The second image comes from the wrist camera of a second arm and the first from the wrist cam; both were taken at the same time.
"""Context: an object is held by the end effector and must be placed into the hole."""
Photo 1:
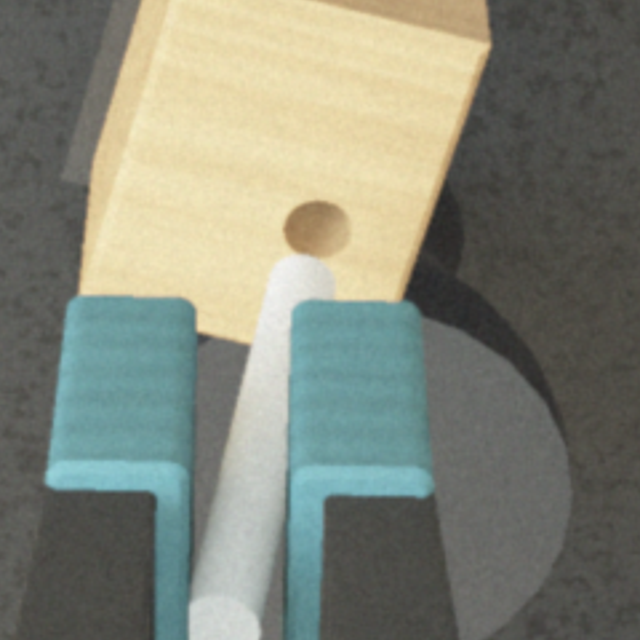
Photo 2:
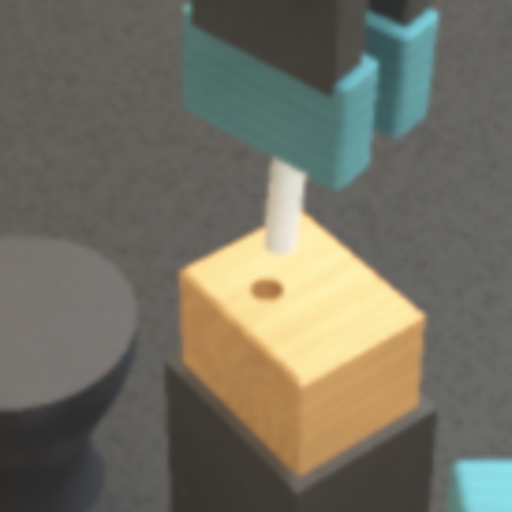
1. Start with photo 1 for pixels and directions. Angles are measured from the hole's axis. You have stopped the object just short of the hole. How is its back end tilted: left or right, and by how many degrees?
Left, 8.2°

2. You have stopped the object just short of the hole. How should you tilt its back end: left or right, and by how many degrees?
Right, 8.2°

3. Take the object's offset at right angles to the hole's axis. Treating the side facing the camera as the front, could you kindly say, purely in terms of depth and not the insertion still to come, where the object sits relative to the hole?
In front of it

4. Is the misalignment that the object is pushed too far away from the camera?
No

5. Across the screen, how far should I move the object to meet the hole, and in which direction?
1.1 mm to the right

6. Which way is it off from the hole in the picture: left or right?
Left
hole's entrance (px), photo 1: [317, 229]
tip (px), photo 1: [303, 283]
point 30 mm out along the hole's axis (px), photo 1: [322, 504]
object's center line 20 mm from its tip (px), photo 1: [258, 467]
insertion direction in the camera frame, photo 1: [0.01, -0.39, 0.92]
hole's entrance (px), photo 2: [266, 289]
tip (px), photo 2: [279, 245]
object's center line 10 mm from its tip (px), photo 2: [286, 187]
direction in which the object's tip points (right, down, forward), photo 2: [-0.08, 0.86, 0.50]
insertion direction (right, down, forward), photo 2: [0.01, 0.81, 0.59]
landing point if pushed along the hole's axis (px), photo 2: [279, 289]
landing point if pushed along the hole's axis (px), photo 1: [302, 213]
